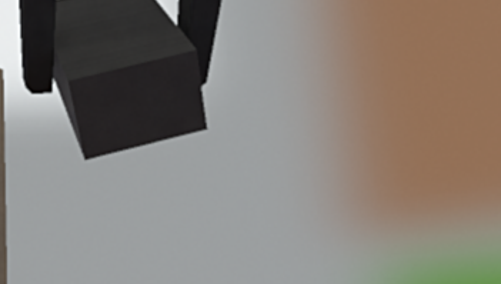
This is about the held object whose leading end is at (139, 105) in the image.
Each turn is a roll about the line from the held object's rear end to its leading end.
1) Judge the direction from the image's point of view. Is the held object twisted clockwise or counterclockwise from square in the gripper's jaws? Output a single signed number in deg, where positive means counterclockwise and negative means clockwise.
13
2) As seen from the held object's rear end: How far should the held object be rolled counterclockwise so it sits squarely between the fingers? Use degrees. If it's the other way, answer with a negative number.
13
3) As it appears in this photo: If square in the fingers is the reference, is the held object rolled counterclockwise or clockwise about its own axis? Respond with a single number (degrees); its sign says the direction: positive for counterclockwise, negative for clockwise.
13
